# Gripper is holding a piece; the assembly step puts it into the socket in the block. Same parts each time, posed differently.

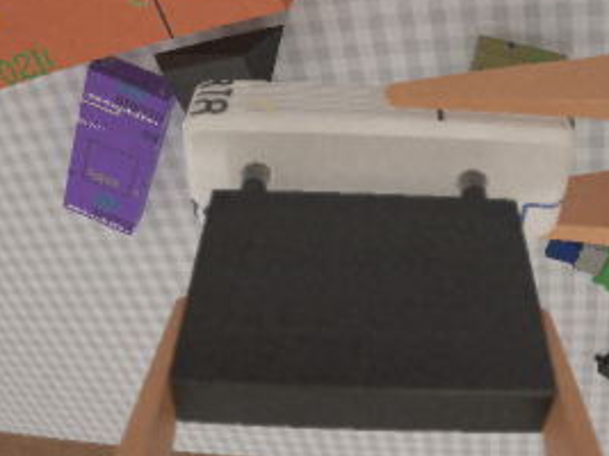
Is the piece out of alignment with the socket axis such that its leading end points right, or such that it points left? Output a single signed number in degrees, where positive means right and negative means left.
0
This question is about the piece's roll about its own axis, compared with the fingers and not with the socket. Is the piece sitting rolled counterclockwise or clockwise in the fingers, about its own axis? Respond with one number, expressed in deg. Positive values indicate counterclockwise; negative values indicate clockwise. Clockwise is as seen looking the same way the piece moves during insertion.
0
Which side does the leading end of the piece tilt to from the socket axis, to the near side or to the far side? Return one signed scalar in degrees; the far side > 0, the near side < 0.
0
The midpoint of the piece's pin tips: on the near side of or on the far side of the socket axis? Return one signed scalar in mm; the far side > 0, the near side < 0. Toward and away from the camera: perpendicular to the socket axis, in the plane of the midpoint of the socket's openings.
0.0
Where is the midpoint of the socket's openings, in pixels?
(364, 179)

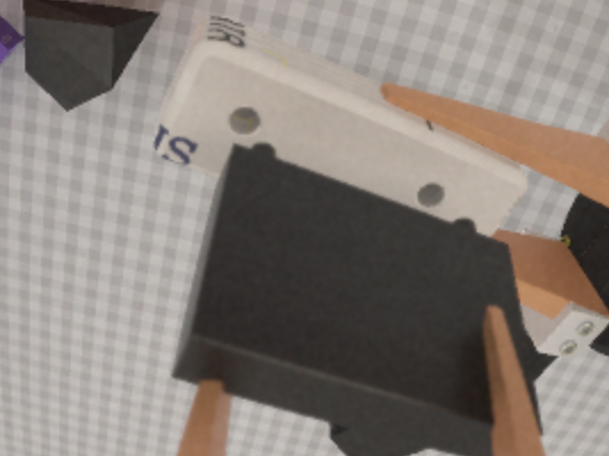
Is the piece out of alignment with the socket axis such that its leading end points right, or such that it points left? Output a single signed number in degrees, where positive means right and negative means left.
8
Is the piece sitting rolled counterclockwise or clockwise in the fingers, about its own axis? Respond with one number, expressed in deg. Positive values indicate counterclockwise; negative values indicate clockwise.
-23
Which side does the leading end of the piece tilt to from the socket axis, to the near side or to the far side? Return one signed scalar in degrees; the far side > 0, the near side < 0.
-2
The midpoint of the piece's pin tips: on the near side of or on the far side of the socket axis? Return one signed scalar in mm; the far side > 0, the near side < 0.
2.7
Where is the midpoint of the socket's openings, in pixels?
(342, 160)

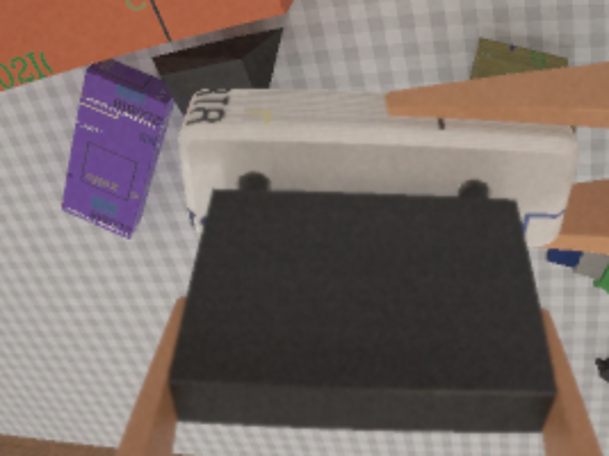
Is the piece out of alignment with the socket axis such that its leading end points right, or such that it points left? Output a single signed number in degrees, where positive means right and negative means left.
0
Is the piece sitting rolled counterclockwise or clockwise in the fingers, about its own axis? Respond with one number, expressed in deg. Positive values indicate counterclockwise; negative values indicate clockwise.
0
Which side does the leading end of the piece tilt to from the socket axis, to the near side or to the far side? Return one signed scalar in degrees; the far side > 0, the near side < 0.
0
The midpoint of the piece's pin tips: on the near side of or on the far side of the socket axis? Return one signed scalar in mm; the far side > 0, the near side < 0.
0.0
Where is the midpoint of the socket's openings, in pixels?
(364, 188)
